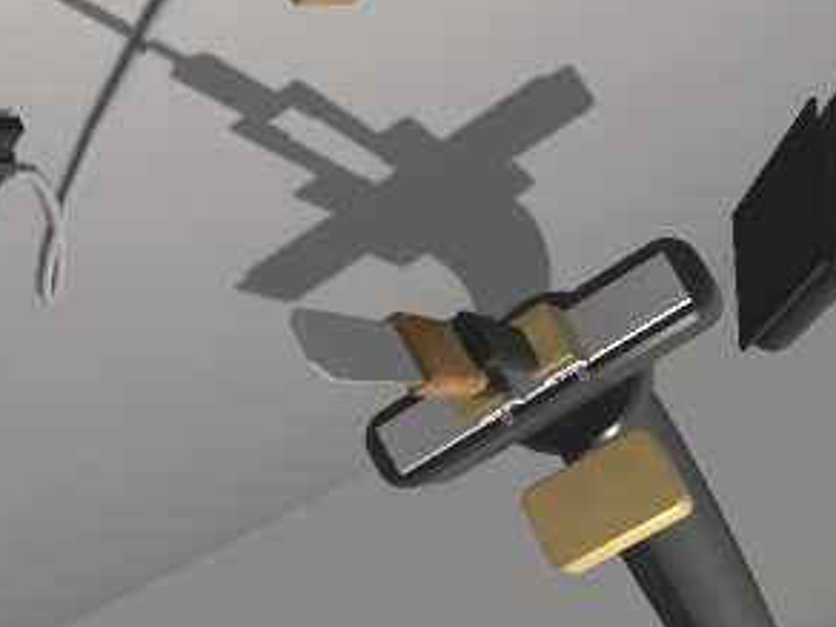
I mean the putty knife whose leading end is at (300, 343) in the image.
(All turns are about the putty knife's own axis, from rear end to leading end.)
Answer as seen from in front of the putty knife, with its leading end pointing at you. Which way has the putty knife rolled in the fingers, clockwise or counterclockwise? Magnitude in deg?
1° clockwise
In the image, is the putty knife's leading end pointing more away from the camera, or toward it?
Toward
